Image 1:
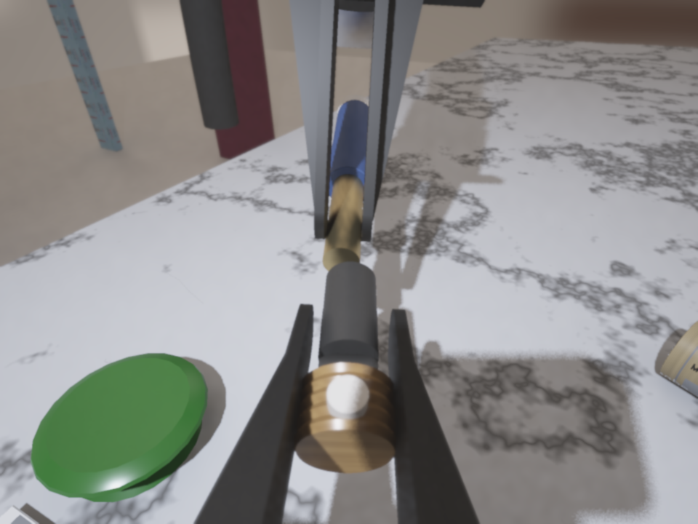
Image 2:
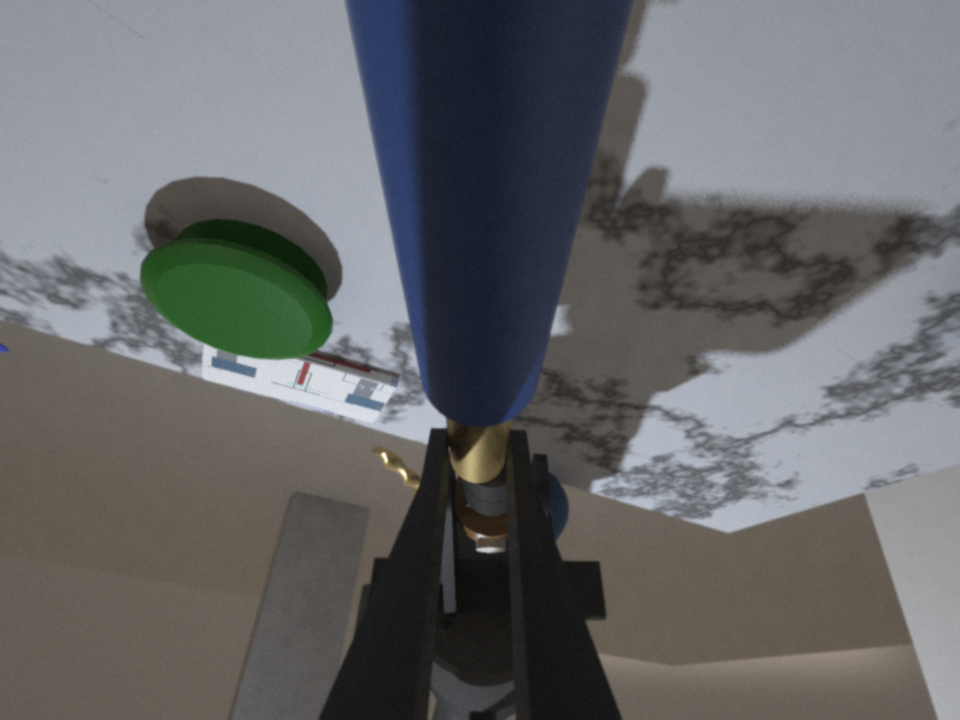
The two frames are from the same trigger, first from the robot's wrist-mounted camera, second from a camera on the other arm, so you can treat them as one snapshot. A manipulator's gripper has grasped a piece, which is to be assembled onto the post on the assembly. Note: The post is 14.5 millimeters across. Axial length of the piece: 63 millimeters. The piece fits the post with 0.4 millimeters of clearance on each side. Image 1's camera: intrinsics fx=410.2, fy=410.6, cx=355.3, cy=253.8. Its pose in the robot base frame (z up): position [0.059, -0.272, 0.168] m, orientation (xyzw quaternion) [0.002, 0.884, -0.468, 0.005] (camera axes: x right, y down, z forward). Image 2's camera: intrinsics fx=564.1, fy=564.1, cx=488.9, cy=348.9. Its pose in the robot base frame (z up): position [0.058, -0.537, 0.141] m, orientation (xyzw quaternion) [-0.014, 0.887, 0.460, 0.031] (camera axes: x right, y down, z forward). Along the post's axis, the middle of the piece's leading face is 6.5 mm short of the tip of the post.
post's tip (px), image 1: (341, 262)
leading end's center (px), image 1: (350, 279)
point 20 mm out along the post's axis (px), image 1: (337, 301)
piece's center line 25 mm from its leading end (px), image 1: (349, 333)
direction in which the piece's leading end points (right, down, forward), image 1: [0.01, -0.65, 0.76]
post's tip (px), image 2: (477, 455)
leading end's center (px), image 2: (492, 454)
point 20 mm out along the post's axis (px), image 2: (477, 475)
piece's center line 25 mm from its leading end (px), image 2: (492, 479)
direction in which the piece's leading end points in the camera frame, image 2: [0.00, -0.48, -0.88]
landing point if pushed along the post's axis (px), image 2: (493, 446)
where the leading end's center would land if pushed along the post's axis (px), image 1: (351, 267)

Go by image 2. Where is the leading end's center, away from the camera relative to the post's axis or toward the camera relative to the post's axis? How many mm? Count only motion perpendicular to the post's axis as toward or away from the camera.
2.7 mm away

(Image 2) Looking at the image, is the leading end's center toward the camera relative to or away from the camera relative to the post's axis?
away

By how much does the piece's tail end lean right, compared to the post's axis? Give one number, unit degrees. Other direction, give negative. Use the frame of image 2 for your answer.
1

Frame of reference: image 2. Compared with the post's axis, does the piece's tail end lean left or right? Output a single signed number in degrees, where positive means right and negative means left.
1

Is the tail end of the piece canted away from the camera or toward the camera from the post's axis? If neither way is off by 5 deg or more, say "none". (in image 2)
none

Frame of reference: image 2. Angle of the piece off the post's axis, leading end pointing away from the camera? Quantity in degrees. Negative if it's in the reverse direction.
1

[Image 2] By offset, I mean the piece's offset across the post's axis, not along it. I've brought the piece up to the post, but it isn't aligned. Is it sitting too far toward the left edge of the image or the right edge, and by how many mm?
The right edge, 4.0 mm

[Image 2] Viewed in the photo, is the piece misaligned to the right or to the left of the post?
Right
